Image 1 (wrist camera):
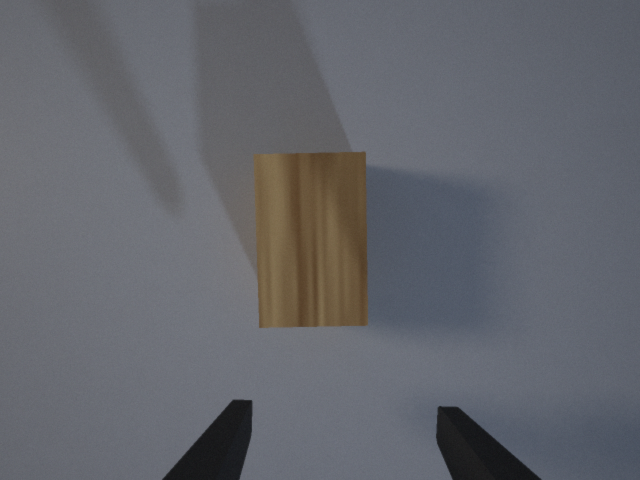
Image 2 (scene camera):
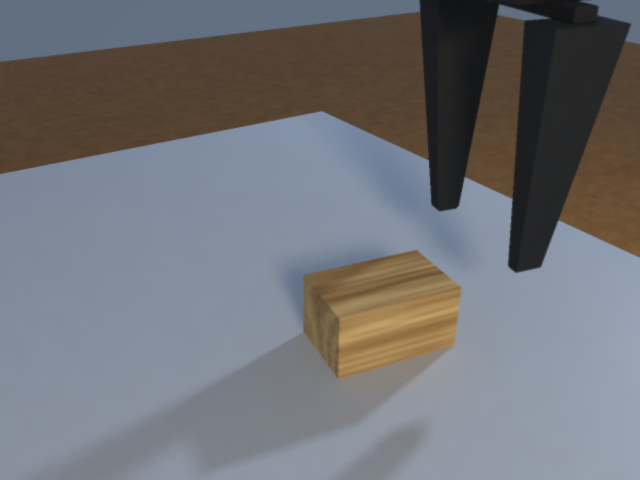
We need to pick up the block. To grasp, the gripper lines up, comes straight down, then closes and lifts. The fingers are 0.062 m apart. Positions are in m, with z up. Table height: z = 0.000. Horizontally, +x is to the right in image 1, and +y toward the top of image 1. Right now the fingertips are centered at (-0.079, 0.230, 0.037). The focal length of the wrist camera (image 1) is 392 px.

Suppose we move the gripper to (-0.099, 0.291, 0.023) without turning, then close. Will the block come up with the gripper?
Yes
